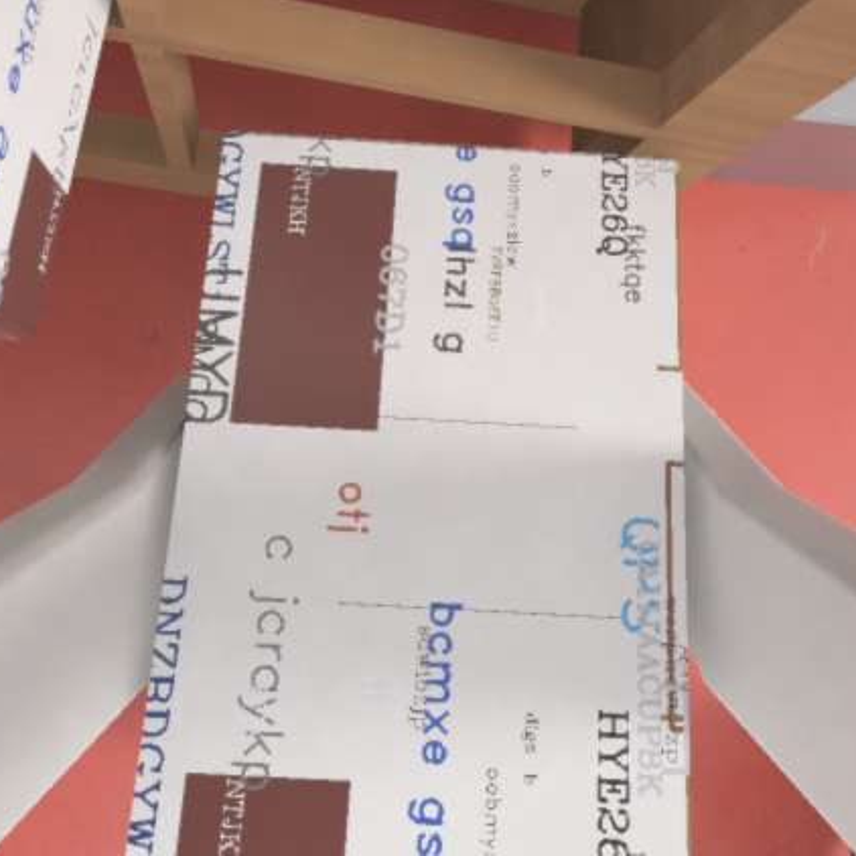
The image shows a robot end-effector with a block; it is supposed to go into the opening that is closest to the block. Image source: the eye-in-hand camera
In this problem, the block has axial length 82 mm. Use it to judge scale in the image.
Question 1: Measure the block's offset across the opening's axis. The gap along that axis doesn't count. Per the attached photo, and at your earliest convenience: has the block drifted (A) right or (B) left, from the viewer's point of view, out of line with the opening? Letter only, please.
A
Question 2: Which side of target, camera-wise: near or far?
Far.
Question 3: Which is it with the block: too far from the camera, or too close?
Too far from the camera, 1.8 mm.
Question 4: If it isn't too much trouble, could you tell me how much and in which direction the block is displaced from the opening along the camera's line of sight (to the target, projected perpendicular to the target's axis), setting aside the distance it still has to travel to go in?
1.8 mm away from the camera
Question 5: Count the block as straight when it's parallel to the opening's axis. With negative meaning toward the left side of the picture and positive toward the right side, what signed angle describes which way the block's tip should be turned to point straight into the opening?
+3°
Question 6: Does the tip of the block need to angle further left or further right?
Further right
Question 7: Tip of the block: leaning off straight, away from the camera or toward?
Away
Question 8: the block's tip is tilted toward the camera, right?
no
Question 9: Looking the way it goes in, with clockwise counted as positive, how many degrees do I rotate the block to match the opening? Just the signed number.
+10
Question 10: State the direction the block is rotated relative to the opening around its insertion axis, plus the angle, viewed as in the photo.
counterclockwise, 10°
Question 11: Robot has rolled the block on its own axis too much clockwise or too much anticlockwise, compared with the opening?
anticlockwise
